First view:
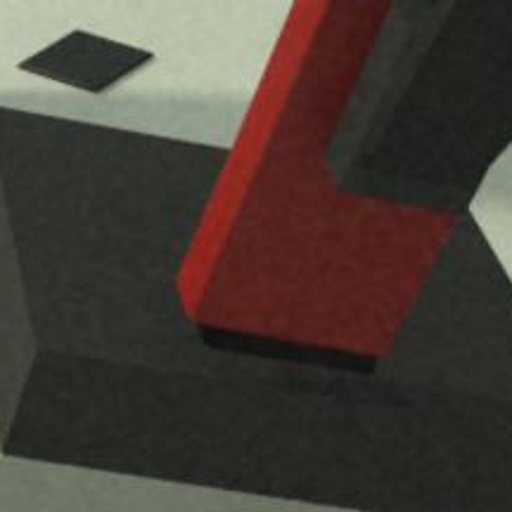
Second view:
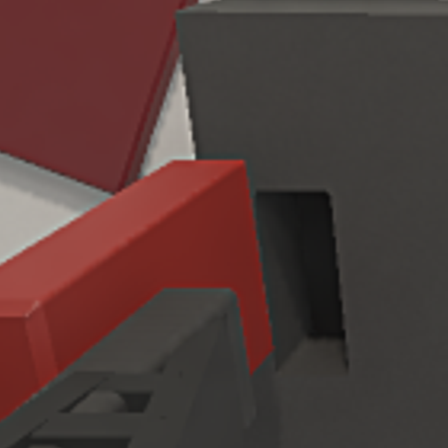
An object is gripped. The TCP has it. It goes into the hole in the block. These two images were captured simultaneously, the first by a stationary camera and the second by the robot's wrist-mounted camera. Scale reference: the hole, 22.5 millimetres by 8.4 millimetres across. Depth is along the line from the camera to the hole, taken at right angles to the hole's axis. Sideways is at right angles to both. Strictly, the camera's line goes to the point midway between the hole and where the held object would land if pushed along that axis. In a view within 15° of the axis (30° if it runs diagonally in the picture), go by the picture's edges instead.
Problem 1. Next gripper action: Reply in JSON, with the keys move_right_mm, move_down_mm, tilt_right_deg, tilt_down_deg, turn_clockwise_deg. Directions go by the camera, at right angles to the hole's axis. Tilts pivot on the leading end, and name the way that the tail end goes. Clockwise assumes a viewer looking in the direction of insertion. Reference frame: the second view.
{"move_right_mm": 5.6, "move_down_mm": 5.5, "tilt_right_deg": 1, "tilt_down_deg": -1, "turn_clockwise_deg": 1}
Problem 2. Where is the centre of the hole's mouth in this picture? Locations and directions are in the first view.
(296, 342)
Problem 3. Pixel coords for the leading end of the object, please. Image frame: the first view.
(277, 323)
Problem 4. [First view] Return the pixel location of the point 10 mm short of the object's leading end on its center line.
(315, 242)
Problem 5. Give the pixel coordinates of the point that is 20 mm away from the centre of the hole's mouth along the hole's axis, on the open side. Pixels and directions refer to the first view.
(367, 181)
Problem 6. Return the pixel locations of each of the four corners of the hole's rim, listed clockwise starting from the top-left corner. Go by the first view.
(190, 305), (383, 338), (403, 380), (205, 347)
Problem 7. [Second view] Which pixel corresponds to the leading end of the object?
(226, 255)
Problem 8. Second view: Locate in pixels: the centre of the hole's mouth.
(302, 285)
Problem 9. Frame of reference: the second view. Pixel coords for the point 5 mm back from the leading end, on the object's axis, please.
(206, 273)
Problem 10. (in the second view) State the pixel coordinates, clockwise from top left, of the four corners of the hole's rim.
(252, 189), (330, 190), (349, 376), (276, 376)
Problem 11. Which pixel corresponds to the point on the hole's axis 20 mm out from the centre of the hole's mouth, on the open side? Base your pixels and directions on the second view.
(230, 362)
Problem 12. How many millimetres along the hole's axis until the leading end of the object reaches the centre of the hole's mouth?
5.1 mm
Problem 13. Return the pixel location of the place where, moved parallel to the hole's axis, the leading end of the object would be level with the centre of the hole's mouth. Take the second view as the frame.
(245, 239)
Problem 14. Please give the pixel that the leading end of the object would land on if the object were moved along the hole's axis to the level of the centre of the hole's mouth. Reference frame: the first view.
(260, 364)
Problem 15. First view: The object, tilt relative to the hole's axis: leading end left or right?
Left
